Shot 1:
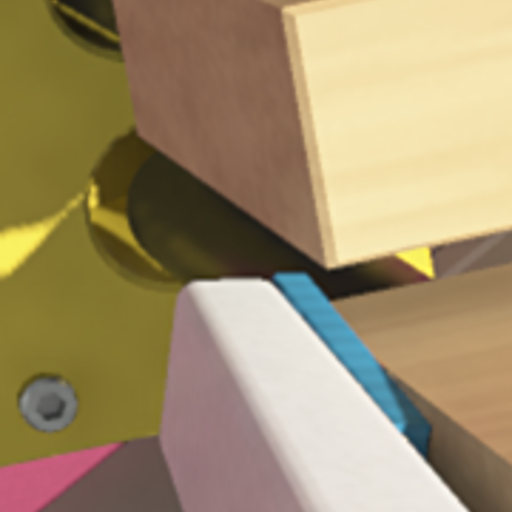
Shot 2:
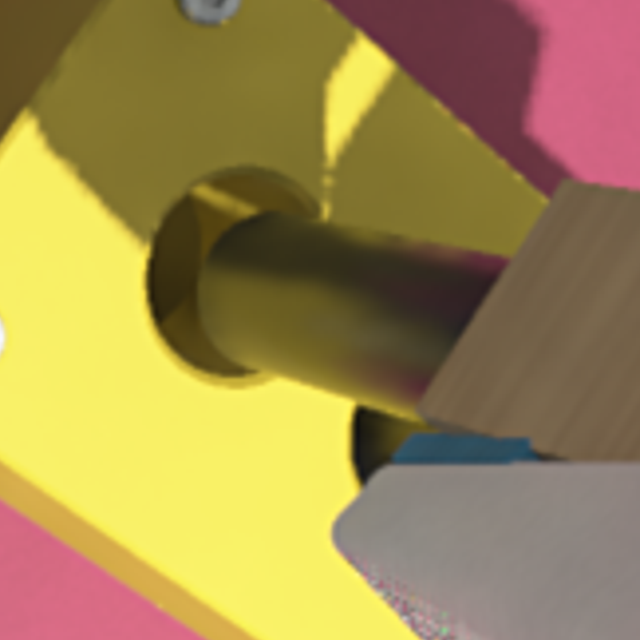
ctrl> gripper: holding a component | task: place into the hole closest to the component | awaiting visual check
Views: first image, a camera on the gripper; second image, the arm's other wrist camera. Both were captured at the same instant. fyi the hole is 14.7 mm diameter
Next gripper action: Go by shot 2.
It's lined up and straight, so slide it straight in.
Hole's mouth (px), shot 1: (178, 202)
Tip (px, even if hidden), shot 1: (191, 203)
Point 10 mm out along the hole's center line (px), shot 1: (227, 240)
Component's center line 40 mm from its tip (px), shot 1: (450, 397)
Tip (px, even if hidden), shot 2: (266, 290)
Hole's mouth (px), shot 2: (242, 277)
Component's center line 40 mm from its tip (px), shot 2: (575, 369)
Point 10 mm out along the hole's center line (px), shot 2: (306, 294)
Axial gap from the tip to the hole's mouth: 3 mm
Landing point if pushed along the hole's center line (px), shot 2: (249, 285)
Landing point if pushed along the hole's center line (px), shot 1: (178, 193)
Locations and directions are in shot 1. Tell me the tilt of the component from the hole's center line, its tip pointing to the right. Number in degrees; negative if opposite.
-0.1
